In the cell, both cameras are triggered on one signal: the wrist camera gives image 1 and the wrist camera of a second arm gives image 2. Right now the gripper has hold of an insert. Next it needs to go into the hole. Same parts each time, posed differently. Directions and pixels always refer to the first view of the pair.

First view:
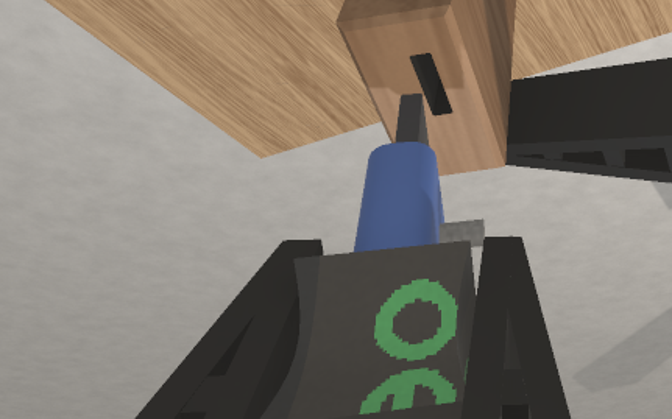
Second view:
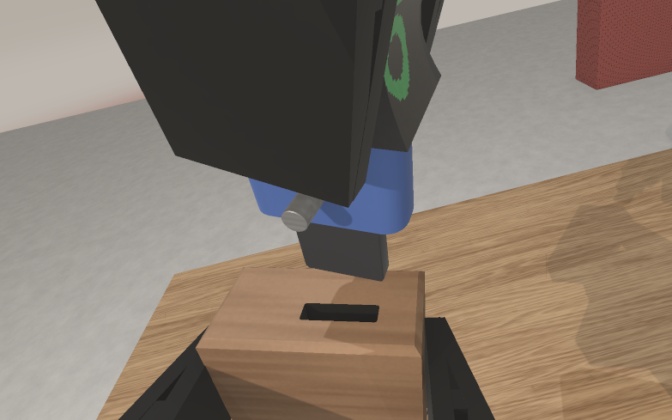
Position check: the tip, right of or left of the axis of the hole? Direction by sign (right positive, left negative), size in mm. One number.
-1.1
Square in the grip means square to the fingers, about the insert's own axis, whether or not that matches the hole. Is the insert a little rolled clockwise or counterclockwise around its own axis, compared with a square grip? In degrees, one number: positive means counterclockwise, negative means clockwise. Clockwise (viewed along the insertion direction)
0
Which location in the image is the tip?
(416, 125)

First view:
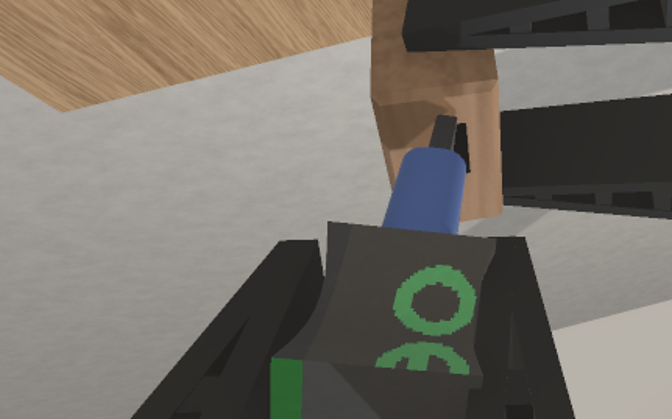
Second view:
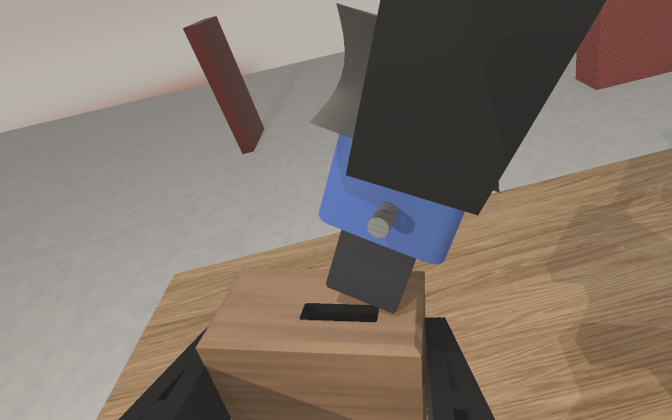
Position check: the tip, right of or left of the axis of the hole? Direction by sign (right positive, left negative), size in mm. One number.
-2.2
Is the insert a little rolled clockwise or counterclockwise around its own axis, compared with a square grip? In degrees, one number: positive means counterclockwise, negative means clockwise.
-9
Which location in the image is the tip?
(443, 150)

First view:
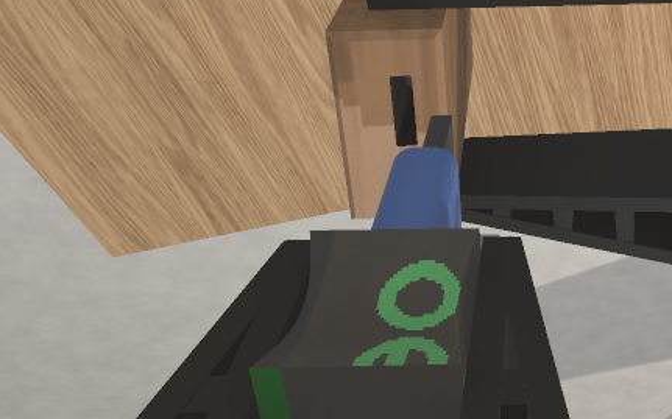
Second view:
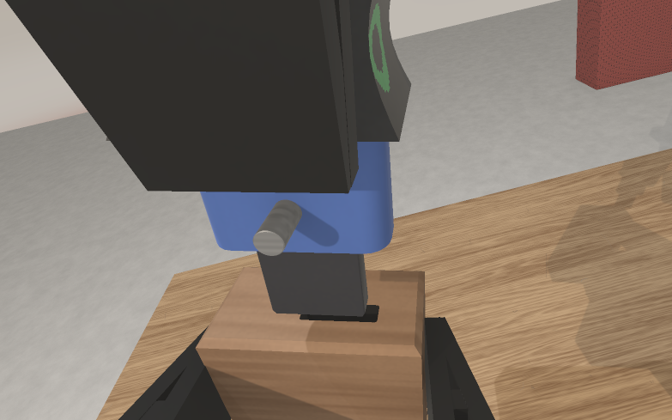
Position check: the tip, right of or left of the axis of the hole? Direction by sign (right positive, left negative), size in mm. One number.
+7.9
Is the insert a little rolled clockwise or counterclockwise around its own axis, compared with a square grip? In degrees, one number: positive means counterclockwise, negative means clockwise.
0
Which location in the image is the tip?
(444, 150)
